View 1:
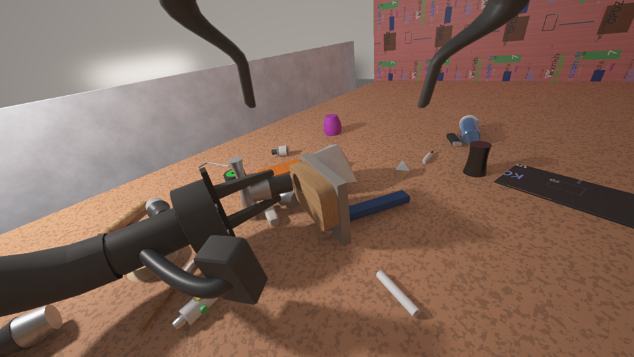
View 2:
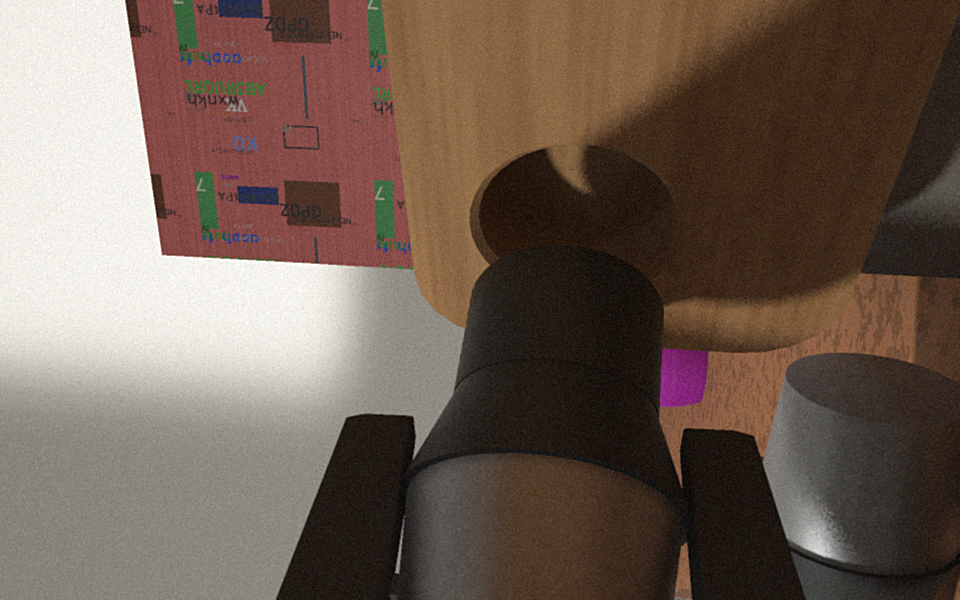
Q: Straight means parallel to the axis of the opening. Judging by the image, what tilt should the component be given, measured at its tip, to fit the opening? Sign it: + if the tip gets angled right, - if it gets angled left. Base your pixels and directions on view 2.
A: -2.4°
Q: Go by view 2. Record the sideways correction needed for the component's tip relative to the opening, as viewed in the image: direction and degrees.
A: Left, 2.4°
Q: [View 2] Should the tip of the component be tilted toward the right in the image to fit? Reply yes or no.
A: no
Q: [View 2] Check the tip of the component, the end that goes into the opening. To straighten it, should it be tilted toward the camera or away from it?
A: Away from it
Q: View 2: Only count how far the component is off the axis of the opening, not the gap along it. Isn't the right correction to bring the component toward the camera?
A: Yes
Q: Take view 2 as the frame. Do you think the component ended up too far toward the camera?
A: No
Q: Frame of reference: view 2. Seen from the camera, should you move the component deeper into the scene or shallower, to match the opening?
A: Shallower
